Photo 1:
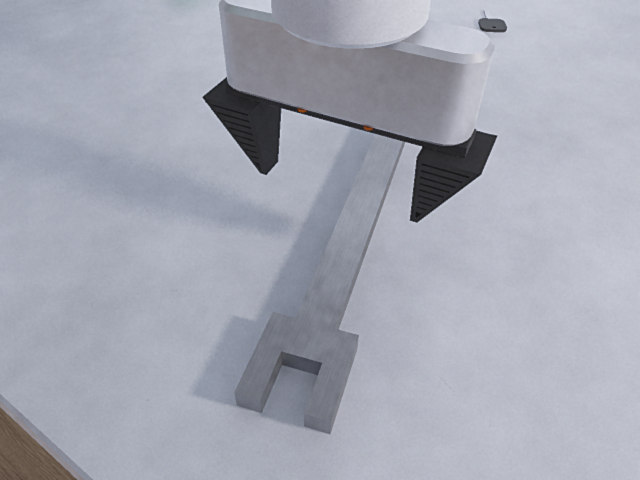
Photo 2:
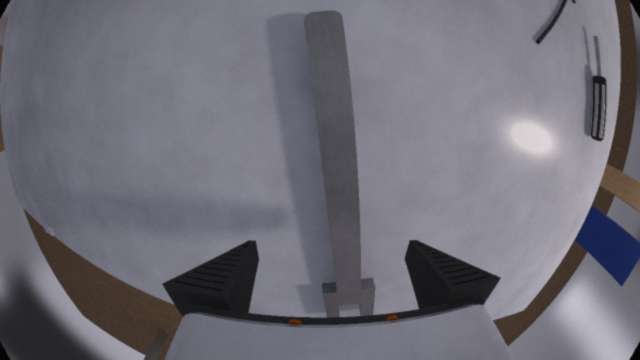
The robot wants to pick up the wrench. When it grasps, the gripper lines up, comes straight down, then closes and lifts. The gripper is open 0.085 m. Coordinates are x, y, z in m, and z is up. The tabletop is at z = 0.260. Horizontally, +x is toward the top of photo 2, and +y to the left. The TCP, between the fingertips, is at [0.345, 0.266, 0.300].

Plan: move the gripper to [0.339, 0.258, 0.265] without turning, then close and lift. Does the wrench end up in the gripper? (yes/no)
yes

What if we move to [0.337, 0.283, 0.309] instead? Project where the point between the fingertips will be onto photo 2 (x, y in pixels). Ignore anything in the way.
[304, 274]

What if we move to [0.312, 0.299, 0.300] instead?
[281, 288]

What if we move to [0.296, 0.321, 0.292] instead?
[254, 292]

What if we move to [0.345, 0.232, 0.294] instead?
[391, 243]
